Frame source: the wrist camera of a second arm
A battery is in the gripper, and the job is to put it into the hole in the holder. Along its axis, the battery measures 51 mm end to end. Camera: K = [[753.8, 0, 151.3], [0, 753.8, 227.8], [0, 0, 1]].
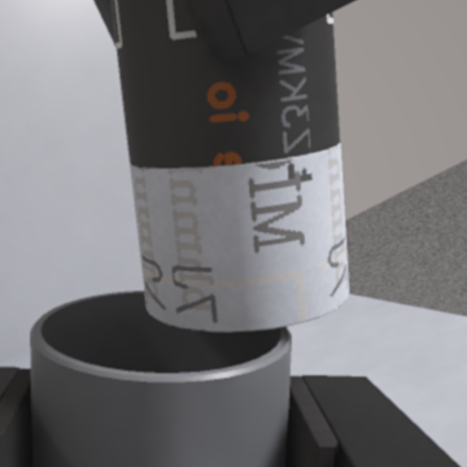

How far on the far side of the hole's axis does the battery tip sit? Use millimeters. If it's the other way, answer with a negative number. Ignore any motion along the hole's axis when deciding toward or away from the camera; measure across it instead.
7.7
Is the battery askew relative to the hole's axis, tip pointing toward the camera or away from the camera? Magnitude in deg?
Away, 1°
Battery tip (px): (246, 298)
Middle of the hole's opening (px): (160, 326)
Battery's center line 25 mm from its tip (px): (228, 104)
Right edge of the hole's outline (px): (280, 331)
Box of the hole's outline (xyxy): [41, 292, 281, 373]
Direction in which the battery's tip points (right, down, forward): [0.11, 0.97, 0.21]
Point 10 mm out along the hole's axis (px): (162, 246)
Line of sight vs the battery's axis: 72°
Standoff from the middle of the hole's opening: 1.6 mm
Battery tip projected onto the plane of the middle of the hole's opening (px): (245, 310)
